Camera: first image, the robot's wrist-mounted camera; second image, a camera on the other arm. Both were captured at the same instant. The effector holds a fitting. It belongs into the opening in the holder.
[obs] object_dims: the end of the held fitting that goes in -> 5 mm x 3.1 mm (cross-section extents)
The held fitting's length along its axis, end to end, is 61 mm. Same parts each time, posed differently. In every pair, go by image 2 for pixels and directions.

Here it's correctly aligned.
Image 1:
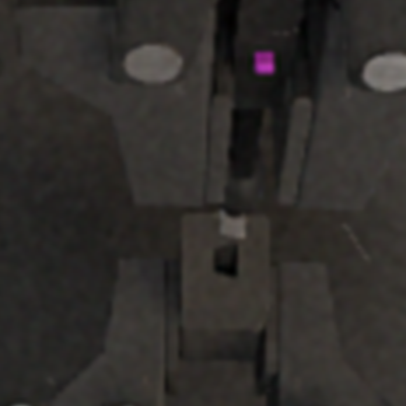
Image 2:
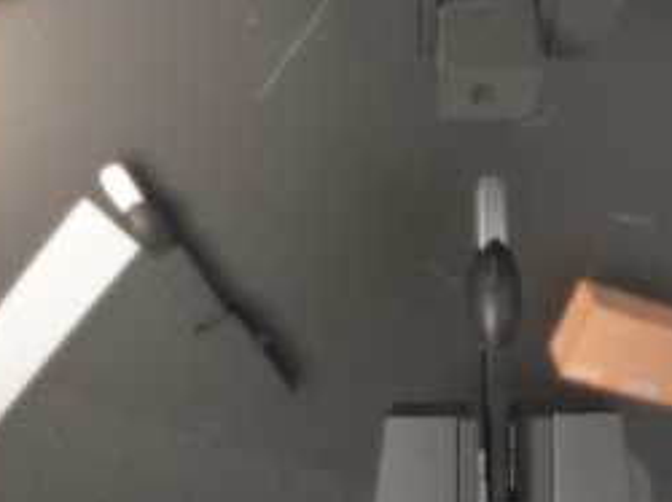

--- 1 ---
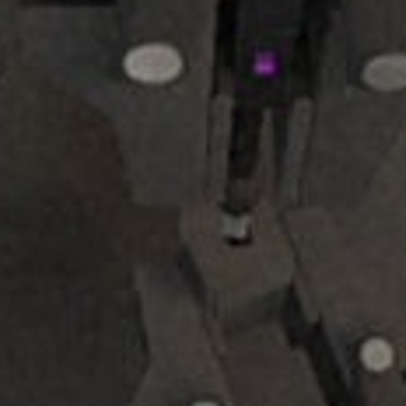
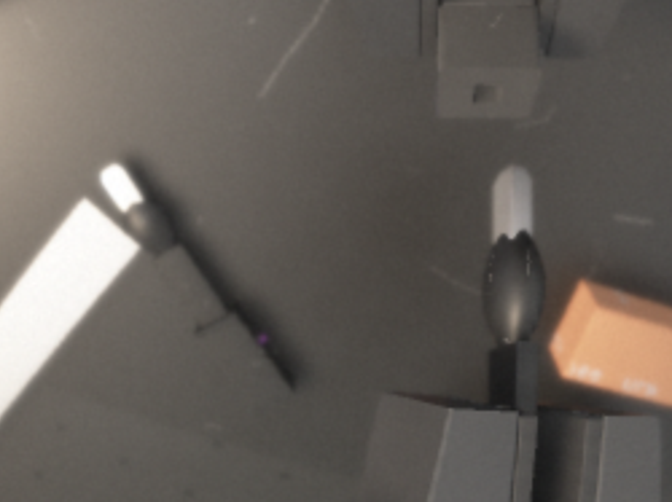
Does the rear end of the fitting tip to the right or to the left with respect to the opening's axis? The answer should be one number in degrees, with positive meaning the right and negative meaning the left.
-2
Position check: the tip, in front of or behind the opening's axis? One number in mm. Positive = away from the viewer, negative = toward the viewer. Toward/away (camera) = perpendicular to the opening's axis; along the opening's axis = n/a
-3.2
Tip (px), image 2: (513, 170)
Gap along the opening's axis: 11.6 mm

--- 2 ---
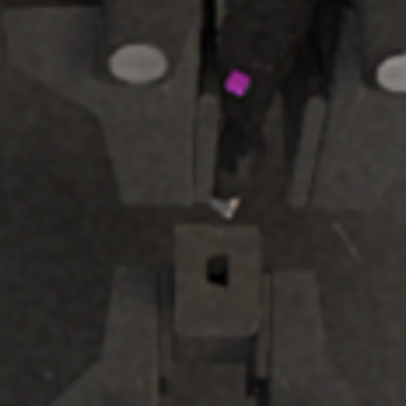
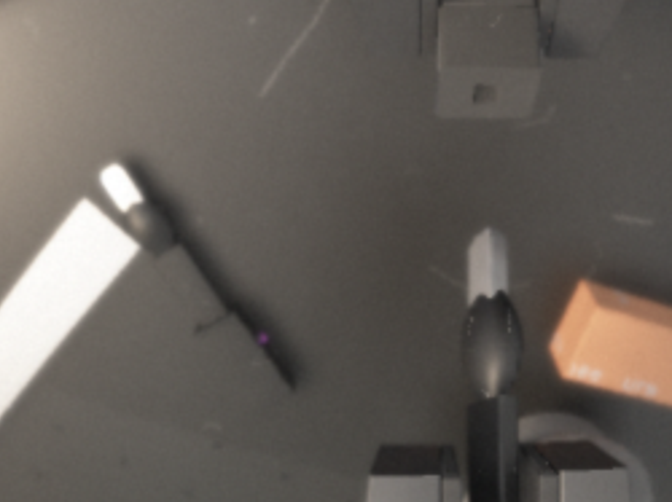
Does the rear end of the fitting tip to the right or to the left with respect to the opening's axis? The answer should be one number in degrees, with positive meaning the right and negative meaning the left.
-1
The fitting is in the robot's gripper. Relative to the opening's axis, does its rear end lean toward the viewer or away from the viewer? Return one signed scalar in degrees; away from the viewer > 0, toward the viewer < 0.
-6
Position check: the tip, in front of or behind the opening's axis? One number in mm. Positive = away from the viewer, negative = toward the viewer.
3.3
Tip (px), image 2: (489, 234)
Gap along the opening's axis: 17.2 mm

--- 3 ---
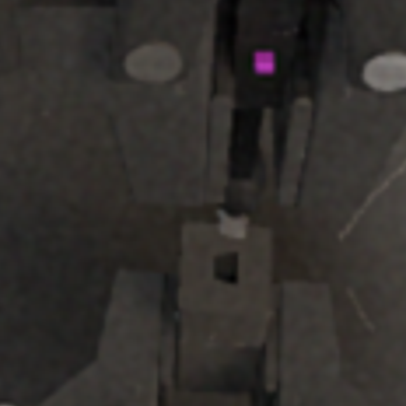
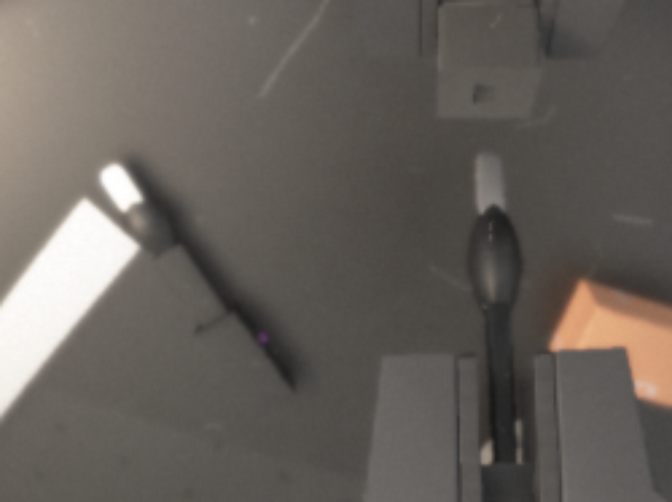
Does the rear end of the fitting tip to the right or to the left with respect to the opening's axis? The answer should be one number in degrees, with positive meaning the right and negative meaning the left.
1
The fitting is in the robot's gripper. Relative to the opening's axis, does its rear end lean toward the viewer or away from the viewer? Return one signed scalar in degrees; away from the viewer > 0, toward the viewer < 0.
-10
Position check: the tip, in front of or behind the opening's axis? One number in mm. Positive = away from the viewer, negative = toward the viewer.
1.3
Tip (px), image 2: (488, 158)
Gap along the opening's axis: 8.1 mm

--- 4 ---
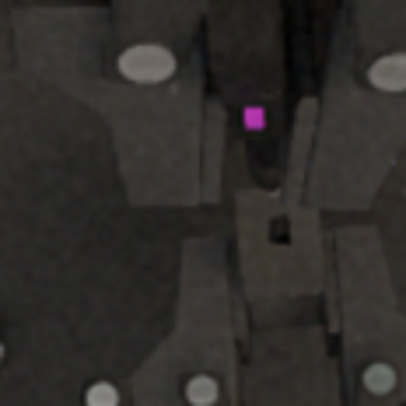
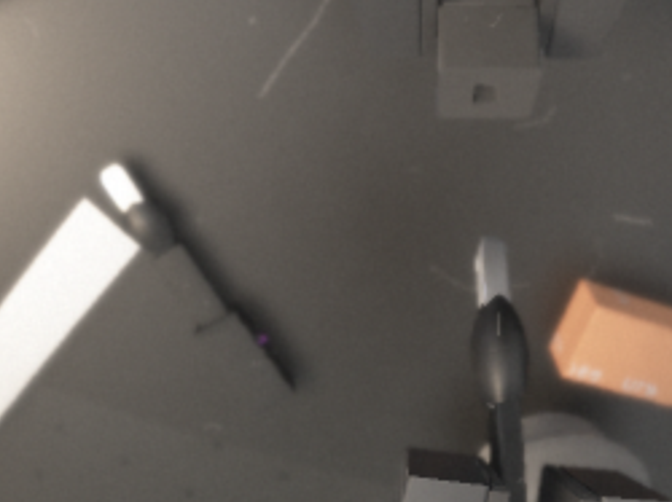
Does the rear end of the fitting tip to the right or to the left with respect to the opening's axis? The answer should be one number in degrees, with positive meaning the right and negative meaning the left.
3
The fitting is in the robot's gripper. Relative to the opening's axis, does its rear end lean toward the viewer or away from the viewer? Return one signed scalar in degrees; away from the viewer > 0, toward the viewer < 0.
-13
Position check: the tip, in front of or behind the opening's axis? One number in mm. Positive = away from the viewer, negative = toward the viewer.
-1.5
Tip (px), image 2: (490, 242)
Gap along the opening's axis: 19.6 mm
